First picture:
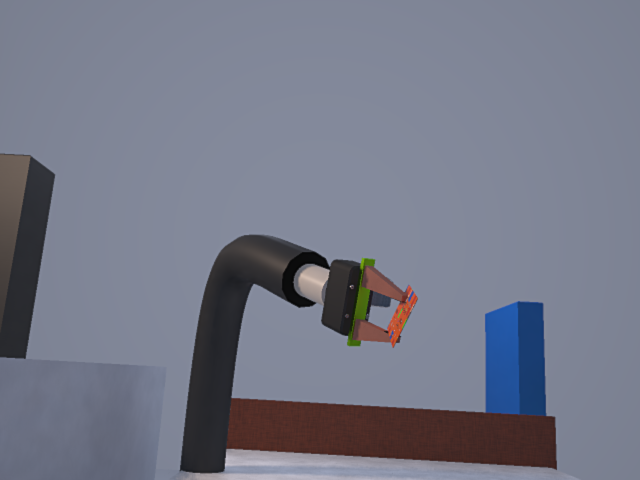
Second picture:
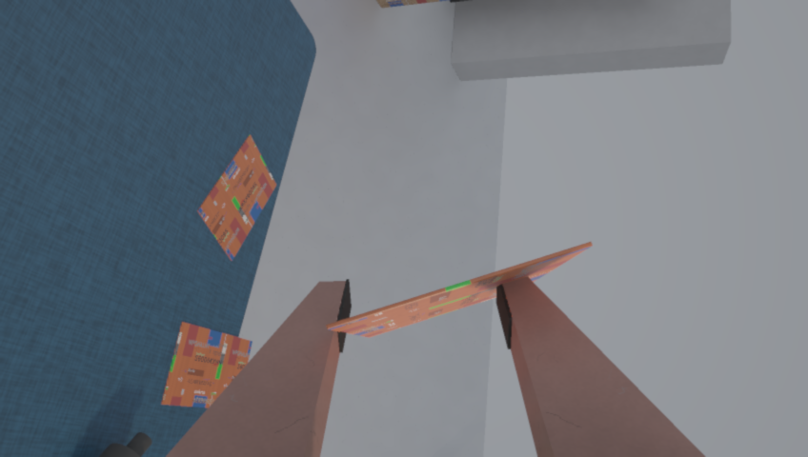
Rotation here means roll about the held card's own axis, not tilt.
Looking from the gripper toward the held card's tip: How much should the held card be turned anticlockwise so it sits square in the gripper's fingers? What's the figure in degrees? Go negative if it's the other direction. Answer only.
-16.0
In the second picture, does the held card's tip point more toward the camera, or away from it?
away
